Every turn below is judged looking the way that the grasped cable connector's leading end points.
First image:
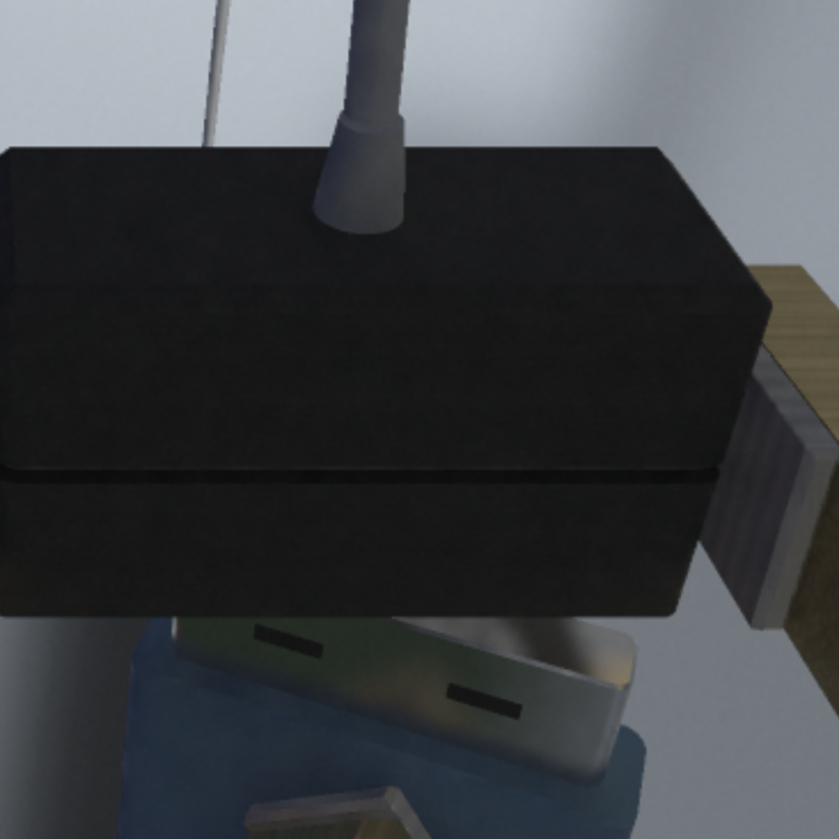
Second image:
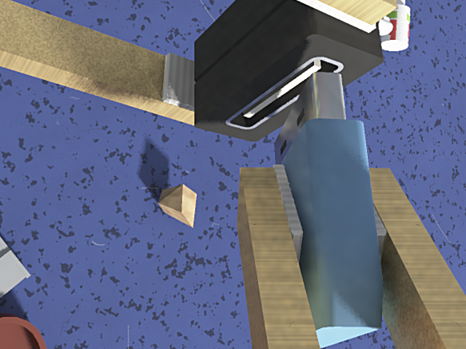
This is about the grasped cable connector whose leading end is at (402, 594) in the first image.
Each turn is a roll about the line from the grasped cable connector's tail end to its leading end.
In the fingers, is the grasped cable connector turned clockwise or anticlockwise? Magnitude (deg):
clockwise, 4°
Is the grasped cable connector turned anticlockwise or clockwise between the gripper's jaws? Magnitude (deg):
clockwise, 4°
